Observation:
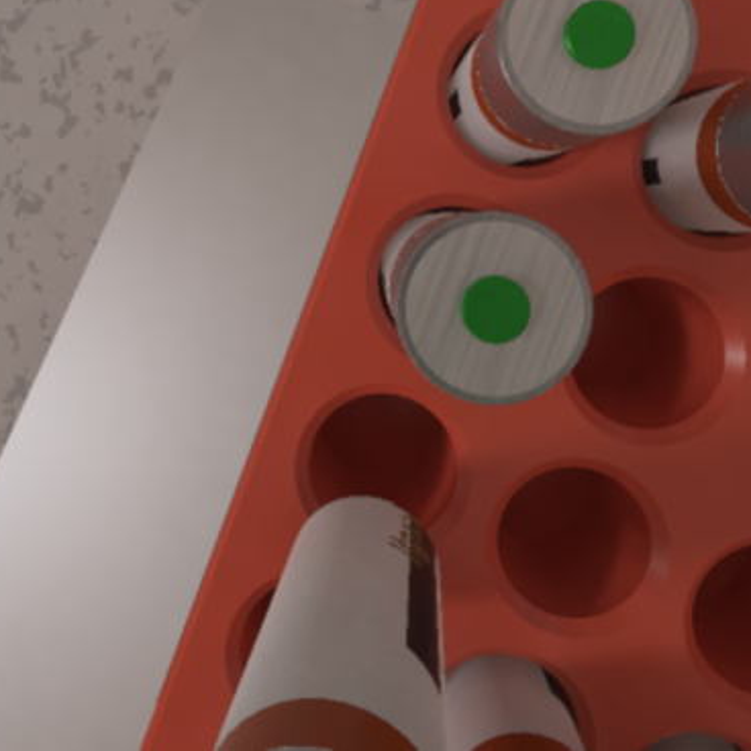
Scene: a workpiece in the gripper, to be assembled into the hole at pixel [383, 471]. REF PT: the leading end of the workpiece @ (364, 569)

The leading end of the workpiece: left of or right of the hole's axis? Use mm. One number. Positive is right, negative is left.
-3.4
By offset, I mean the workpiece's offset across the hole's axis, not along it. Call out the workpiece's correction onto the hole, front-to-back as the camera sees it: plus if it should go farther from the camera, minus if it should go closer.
-10.9 mm
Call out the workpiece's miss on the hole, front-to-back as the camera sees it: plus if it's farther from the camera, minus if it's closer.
+10.9 mm
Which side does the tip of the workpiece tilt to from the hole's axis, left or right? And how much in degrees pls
4° right
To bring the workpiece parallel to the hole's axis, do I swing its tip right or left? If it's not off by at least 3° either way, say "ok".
left
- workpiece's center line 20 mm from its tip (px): (352, 642)
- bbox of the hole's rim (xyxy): [307, 395, 459, 547]
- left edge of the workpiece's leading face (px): (292, 568)
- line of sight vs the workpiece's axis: 24°
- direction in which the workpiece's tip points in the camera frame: [0.15, 0.00, 0.99]
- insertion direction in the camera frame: [0.07, 0.00, 1.00]
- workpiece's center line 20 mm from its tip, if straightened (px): (365, 643)
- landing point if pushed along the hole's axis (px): (364, 543)
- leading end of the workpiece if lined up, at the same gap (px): (384, 491)
